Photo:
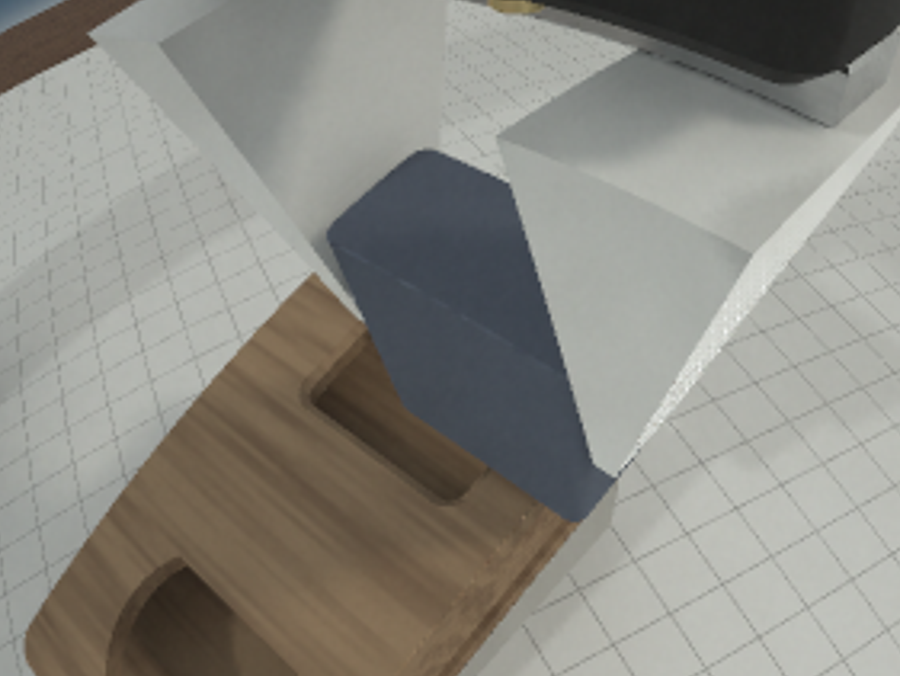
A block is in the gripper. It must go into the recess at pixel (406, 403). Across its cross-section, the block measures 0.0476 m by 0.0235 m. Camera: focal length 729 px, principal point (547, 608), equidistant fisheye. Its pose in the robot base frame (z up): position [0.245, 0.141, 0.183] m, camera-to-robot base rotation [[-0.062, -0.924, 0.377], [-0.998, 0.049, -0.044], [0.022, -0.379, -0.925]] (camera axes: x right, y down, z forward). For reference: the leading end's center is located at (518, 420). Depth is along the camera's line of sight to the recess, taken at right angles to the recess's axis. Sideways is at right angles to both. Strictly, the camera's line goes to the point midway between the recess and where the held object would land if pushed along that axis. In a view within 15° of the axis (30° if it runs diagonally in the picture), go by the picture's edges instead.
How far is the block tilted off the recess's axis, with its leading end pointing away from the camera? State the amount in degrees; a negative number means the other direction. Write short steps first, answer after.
If it were straight, the block would be seen about 29° from end-on
It's seen about 27° from end-on
Its rear end leans 29 - 27 = 2° towards the camera, so its leading end points away from the camera
So: 2

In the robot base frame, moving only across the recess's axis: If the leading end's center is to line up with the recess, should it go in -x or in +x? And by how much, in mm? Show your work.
Move right ≈ -20.1 mm, along [0.33, -0.93, 0.18]
Move away from the camera ≈ 18.3 mm, along [0.93, 0.35, 0.09]
x: -20.1 × 0.33 + 18.3 × 0.93 = 10.4 mm
So: 10.4 mm +x

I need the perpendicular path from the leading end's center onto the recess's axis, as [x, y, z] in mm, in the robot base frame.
[10.5, 25.0, -1.9]

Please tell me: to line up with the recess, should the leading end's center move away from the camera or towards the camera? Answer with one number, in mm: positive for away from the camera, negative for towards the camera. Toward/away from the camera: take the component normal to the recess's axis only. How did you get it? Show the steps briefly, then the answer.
Leading end at (518, 420), recess at (406, 403)
Gap along the axis ≈ 4.6 mm
Pushed straight in, it lands at (521, 430)
Its miss has a component of 72.3 px towards the camera
Scale that way ≈ 3.95 px/mm
Offset = 72.3 / 3.95 = 18.3 mm
So: 18.3

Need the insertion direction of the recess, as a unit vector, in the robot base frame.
[0.15, -0.14, -0.98]

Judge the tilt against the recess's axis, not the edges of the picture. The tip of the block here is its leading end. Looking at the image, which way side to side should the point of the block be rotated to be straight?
Right

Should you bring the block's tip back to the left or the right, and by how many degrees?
The right, 3°
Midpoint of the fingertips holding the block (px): (507, 359)
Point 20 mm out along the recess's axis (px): (378, 355)
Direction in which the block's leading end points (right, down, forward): [0.04, 0.21, 0.98]
